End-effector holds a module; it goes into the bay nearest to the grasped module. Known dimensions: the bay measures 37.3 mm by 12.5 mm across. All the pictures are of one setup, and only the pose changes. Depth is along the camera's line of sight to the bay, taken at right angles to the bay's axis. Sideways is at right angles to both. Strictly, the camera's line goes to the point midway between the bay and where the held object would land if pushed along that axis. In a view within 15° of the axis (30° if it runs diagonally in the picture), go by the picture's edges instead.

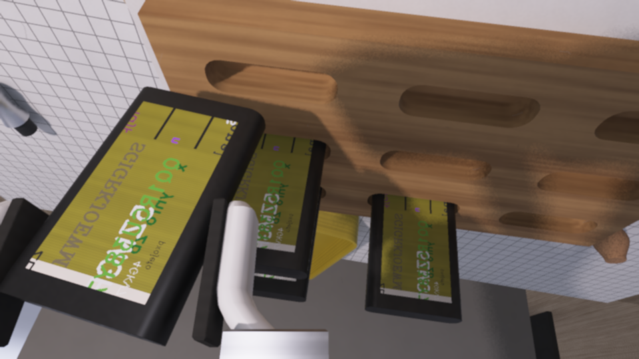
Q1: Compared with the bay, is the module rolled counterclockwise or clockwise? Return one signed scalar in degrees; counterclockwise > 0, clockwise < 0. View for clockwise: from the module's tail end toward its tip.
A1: 2
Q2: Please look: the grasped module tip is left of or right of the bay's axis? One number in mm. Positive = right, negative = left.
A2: -14.6

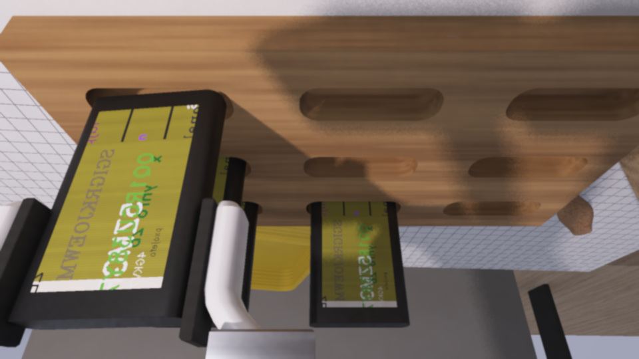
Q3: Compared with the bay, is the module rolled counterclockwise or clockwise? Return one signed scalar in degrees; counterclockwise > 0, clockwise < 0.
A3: 5
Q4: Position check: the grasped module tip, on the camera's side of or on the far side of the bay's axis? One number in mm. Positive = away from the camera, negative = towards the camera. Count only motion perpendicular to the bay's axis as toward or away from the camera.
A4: -1.0

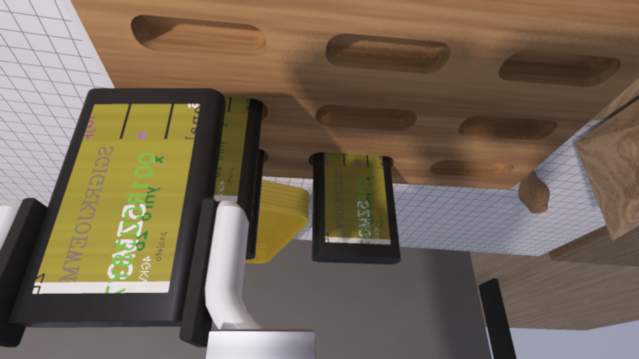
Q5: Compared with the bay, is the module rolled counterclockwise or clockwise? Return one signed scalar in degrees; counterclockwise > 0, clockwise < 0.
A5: 6
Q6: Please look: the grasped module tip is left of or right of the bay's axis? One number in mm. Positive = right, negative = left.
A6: -6.3

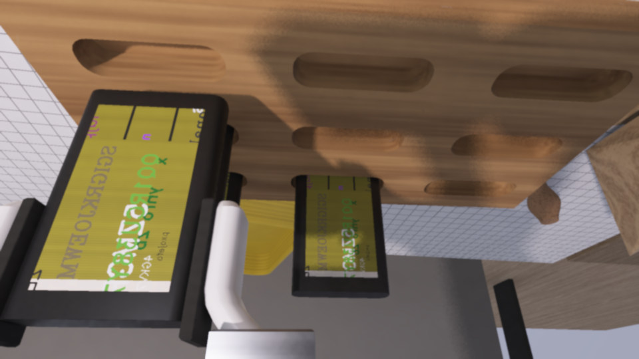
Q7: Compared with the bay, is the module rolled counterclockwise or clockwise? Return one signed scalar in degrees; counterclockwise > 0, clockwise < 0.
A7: 0
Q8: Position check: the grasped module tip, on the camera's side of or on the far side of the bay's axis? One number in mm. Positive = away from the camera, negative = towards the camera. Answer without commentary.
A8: 3.5
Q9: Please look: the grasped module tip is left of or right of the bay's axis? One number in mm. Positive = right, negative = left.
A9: 5.0

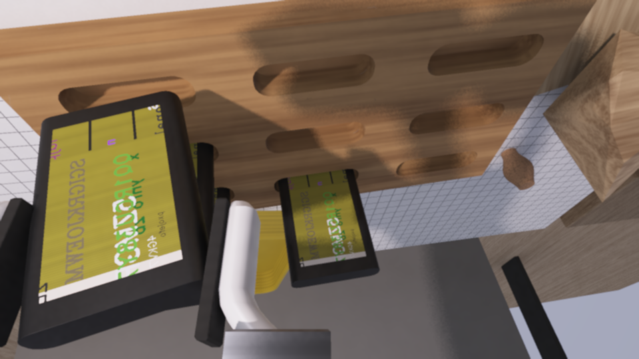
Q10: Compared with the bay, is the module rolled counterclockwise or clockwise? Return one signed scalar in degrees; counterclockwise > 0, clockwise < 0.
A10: 0
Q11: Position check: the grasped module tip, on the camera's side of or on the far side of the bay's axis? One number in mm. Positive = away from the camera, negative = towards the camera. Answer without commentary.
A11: -5.3
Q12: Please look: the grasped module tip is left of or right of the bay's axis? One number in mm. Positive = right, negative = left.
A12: -2.8

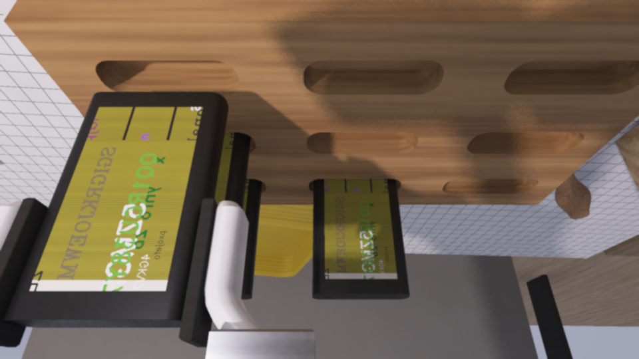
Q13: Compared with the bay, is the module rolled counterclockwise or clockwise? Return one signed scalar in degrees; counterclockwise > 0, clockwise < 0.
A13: 0
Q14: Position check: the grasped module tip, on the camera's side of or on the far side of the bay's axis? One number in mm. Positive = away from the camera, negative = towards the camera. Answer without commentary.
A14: 0.0
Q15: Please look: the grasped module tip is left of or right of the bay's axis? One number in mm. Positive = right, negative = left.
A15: 0.0

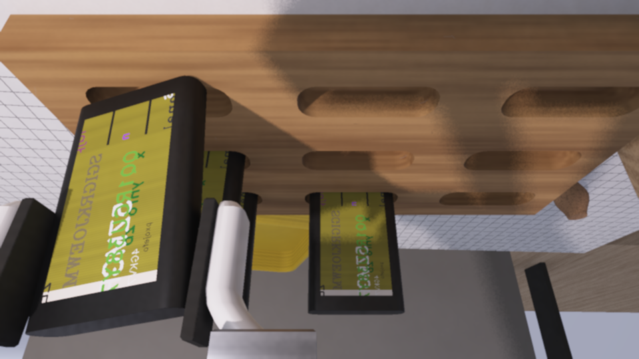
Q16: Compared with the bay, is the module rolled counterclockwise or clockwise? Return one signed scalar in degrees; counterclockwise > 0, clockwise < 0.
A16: 16
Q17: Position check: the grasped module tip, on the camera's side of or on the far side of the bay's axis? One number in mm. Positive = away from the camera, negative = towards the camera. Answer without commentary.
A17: -1.1
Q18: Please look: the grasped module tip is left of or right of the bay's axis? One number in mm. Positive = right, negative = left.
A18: -3.9

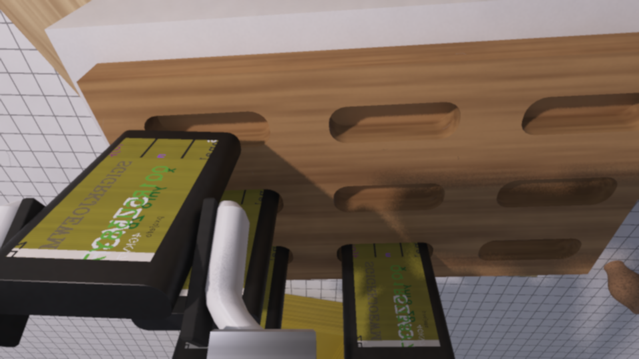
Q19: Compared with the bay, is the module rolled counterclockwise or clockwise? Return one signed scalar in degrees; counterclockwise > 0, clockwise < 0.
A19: -4
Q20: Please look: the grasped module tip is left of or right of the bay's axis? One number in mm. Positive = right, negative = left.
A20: -4.8
